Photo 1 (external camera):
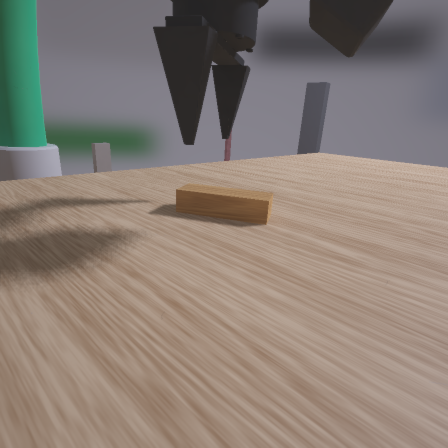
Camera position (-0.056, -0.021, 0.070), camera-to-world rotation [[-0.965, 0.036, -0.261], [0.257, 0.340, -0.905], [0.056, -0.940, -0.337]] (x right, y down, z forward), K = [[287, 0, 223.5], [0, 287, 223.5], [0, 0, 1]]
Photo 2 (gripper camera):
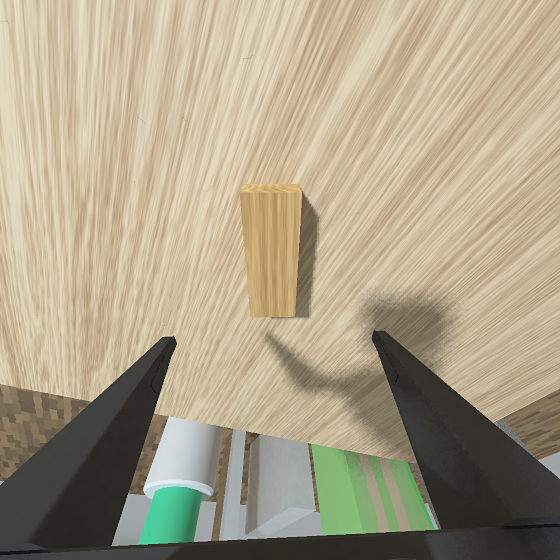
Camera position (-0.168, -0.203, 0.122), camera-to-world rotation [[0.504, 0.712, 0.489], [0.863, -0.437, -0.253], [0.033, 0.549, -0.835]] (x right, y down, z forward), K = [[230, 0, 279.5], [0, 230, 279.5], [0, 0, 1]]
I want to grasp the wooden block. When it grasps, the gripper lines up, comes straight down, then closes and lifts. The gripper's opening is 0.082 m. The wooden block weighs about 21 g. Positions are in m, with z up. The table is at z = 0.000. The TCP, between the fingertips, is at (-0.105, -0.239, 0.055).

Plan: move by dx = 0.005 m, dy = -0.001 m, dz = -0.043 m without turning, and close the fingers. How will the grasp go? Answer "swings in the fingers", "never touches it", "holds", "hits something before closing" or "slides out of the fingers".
holds

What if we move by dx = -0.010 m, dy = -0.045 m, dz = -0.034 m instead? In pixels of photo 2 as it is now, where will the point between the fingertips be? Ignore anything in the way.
(197, 311)

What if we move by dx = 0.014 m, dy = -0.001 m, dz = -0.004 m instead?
(288, 349)

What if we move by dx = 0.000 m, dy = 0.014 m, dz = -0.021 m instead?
(298, 293)

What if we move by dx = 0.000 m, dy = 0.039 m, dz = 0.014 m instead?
(377, 325)

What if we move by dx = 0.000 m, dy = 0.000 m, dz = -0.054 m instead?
(273, 270)

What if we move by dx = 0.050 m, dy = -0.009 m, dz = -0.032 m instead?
(301, 349)

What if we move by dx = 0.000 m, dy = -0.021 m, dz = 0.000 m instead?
(233, 355)

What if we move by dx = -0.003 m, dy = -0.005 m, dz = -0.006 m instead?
(261, 326)
